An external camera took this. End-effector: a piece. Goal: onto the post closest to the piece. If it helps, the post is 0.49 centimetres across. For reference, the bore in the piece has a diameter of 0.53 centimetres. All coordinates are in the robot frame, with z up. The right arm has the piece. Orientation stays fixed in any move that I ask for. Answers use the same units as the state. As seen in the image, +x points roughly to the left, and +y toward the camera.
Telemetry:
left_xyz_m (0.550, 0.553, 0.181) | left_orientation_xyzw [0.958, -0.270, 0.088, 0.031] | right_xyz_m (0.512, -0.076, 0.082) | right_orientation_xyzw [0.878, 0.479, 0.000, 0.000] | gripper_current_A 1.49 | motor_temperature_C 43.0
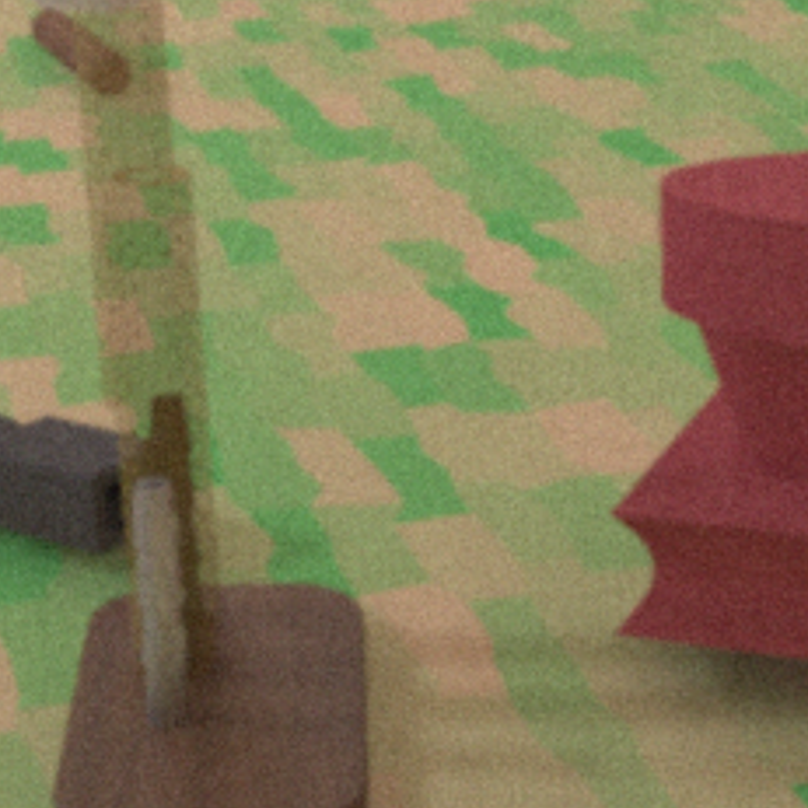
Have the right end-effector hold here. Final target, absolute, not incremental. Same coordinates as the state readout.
(0.512, -0.076, 0.082)
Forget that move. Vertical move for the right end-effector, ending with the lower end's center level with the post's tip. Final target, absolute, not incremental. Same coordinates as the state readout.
(0.512, -0.076, 0.073)
